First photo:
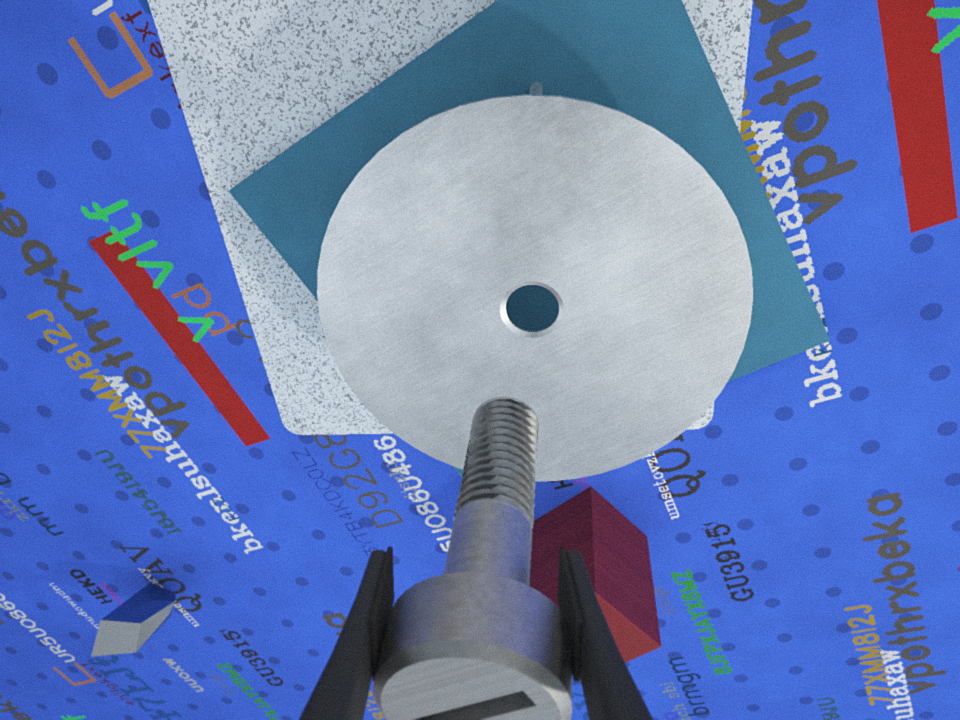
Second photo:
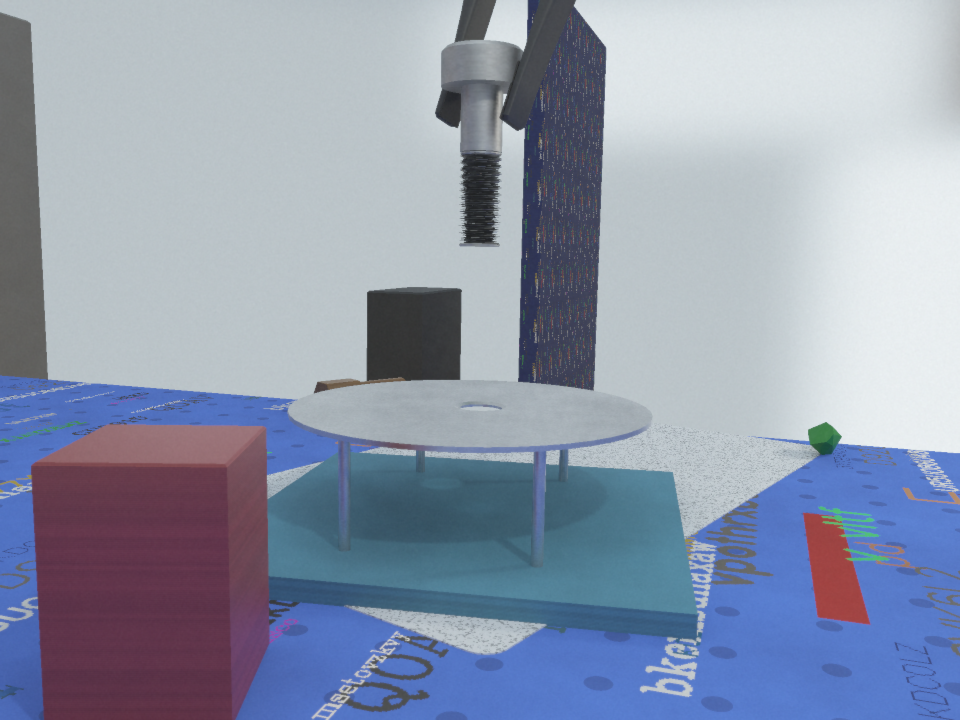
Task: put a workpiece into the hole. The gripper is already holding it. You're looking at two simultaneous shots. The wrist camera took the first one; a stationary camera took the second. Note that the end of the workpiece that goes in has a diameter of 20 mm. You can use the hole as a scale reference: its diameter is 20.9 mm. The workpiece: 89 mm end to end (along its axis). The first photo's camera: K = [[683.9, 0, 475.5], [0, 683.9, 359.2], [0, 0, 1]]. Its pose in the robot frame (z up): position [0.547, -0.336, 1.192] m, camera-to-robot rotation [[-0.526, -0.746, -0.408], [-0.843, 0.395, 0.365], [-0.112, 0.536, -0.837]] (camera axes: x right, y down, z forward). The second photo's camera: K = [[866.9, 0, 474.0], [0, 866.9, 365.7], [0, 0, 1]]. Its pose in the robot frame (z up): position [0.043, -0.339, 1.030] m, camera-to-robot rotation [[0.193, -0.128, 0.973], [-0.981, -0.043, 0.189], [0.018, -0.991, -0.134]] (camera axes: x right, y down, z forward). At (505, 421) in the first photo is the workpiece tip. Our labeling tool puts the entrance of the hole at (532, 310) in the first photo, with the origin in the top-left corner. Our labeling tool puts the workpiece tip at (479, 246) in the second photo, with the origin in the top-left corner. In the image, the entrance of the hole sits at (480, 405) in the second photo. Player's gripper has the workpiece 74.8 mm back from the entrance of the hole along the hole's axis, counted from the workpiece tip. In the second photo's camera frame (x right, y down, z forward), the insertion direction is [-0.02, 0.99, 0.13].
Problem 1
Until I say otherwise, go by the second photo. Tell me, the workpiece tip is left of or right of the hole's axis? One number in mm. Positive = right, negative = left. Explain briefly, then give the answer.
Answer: Tip at (479, 246), hole at (480, 405)
Gap along the axis ≈ 74.8 mm
Pushed straight in, it lands at (476, 404)
Its miss has a component of 3.8 px left
Scale that way ≈ 2.1 px/mm
Offset = 3.8 / 2.1 = 1.8 mm
Answer: -1.8
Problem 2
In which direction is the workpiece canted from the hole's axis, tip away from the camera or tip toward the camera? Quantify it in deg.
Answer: 0 degrees
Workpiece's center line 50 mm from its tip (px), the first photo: (489, 552)
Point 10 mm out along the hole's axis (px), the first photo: (531, 322)
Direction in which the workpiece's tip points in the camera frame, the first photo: [0.11, -0.54, 0.84]
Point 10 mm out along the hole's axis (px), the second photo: (480, 385)
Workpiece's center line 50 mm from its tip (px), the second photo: (481, 137)
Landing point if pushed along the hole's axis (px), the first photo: (520, 303)
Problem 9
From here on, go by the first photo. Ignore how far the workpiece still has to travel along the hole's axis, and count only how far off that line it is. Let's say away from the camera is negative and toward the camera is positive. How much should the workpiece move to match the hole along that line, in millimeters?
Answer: -2.3 mm
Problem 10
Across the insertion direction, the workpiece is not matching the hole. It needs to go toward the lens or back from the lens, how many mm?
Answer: Back from the lens, 2.3 mm.
